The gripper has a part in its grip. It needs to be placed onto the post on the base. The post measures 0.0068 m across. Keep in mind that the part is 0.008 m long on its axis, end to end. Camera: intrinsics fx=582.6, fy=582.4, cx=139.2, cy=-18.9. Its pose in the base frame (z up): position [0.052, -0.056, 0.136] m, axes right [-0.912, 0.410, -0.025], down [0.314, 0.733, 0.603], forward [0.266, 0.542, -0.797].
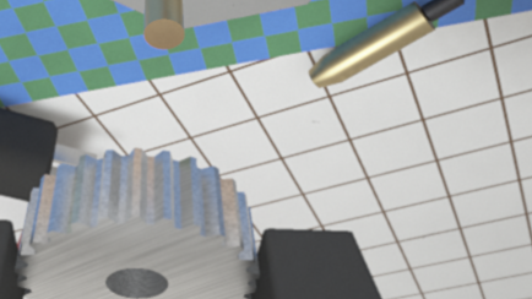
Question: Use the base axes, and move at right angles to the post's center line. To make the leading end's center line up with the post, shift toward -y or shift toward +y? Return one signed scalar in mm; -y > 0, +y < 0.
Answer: 1.7
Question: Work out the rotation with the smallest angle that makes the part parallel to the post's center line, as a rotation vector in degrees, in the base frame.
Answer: [0, 0, 0]
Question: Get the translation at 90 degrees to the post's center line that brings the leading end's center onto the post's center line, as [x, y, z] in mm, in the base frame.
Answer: [-4.5, -1.7, 0.0]
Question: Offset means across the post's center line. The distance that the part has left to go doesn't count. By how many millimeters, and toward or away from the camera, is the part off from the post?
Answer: 3.4 mm away from the camera.
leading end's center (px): [138, 217]
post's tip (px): [164, 34]
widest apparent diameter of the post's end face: 41 px
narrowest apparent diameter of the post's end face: 30 px
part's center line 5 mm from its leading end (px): [137, 255]
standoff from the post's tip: 30.8 mm
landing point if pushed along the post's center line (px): [143, 49]
